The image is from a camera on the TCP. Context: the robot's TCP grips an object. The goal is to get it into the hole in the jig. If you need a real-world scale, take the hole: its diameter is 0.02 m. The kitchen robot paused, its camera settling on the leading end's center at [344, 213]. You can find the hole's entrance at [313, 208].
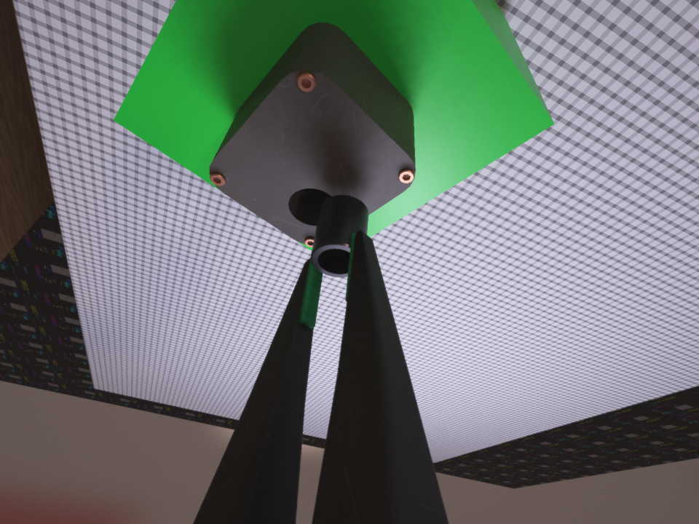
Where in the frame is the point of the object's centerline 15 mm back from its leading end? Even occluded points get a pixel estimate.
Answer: [340, 243]
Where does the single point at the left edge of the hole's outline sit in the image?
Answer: [288, 203]
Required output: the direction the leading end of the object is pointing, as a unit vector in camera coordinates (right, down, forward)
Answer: [0.09, -0.77, 0.63]
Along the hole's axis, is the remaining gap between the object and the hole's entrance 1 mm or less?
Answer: No
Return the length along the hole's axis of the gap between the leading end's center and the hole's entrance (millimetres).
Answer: 8 mm
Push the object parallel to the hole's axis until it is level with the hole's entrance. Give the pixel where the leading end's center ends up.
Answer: [346, 198]
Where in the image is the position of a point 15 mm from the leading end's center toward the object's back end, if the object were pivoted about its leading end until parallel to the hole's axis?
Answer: [340, 243]
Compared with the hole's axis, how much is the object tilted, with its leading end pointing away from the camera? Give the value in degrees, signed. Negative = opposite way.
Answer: 0
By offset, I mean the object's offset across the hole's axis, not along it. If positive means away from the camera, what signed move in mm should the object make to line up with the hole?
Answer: +8 mm
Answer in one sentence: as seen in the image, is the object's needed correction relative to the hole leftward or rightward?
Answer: Its needed correction is leftward.
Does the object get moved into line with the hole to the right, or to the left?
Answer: left
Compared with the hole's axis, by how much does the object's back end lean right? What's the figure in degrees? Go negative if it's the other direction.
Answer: 0
